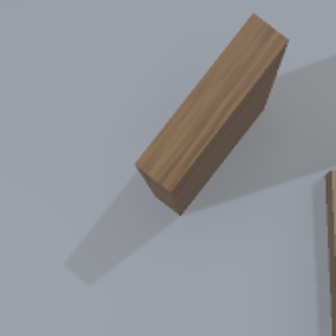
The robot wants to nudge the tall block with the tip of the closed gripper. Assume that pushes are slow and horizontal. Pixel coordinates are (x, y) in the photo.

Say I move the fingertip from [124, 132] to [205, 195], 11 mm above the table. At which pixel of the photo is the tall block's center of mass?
[210, 131]

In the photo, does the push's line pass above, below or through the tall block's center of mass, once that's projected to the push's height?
Below it

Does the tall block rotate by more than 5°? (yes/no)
yes
